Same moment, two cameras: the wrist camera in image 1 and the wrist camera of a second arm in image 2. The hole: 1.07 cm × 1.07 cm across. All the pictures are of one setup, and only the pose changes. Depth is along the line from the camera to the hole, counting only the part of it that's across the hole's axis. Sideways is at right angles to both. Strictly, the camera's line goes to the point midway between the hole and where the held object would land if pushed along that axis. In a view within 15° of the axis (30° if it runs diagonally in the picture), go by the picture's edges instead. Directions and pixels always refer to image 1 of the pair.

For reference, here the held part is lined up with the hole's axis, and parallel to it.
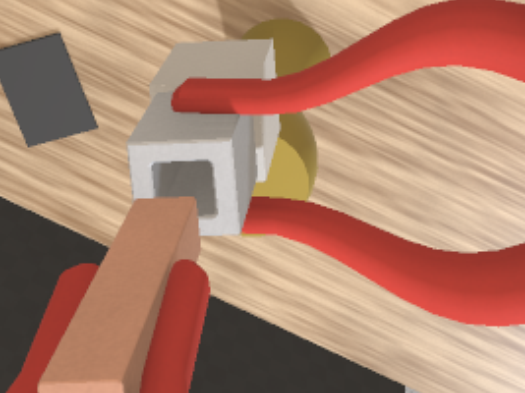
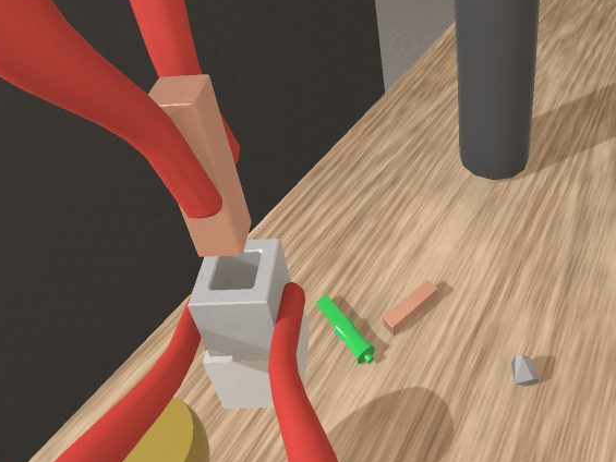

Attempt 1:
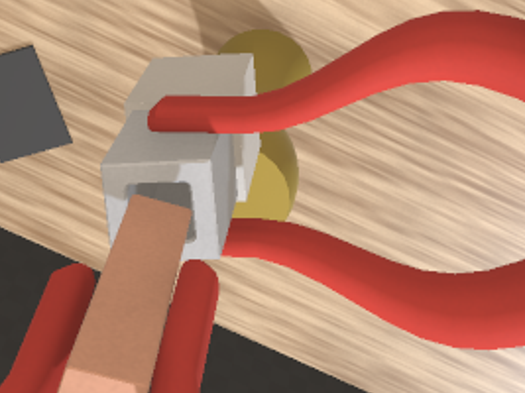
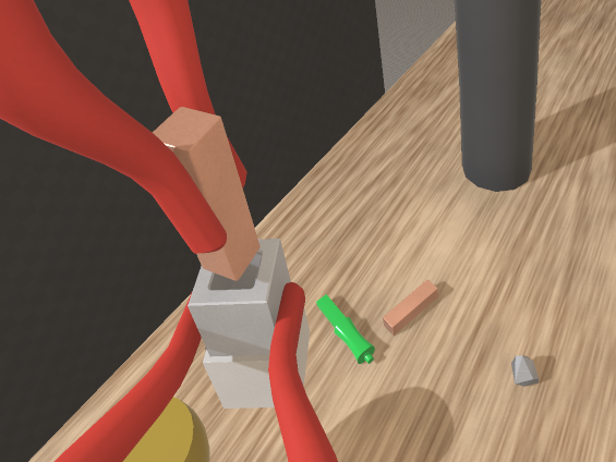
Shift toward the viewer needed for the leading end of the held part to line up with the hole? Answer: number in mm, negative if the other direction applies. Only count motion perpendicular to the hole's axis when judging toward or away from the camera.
0

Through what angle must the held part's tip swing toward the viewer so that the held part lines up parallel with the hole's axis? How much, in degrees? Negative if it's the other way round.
+3

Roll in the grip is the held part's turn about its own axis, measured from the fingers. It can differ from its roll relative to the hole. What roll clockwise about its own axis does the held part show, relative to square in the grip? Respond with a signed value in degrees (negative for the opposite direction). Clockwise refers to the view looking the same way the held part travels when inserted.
+22

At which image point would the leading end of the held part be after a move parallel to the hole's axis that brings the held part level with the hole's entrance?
(159, 214)

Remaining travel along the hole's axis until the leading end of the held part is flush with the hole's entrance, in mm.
4 mm

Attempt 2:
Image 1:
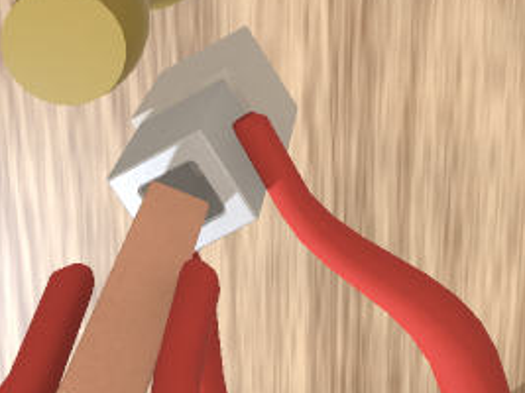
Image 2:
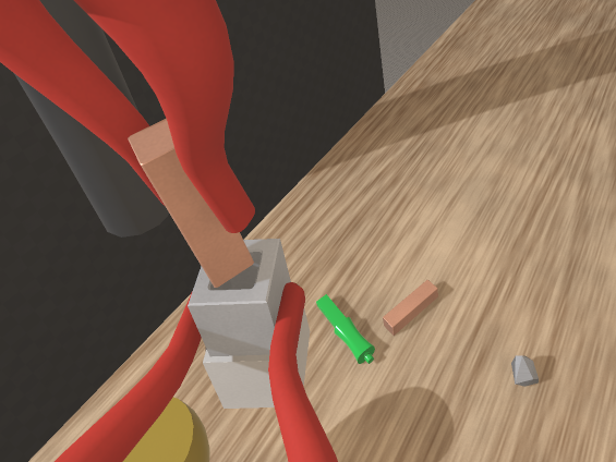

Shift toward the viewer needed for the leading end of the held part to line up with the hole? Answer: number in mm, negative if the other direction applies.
+1

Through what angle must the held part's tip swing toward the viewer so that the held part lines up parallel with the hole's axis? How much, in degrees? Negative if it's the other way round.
-6

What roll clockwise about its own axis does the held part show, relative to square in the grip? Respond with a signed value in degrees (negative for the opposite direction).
+28

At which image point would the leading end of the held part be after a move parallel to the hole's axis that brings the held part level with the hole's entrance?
(174, 204)

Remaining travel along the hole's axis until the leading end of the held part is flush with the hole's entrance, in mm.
3 mm

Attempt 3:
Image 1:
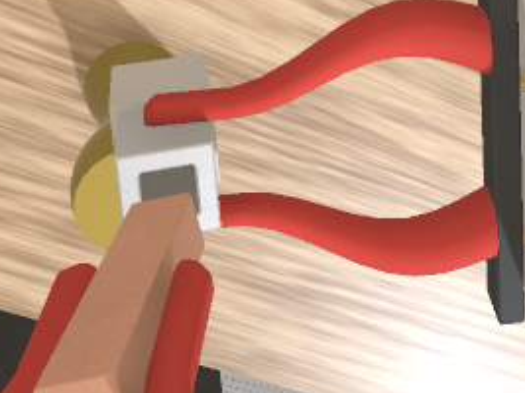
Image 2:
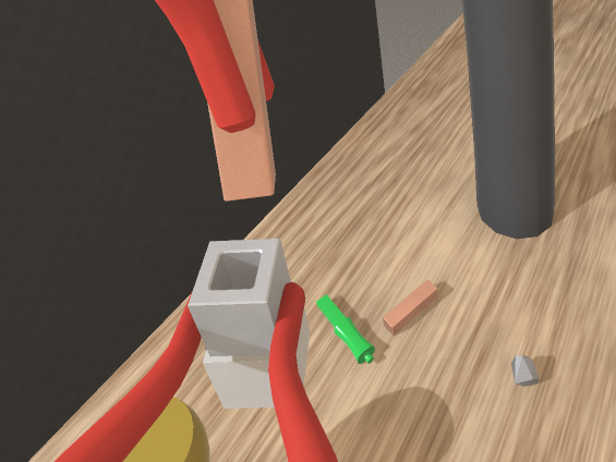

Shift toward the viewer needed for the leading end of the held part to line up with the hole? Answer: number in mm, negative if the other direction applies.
-9

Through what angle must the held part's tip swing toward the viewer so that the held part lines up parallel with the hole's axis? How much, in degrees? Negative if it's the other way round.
0

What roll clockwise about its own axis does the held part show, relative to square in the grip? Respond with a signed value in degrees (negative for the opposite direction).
-10

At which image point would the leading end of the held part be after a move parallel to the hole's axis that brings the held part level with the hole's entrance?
(163, 151)

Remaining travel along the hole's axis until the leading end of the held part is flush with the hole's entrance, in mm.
27 mm
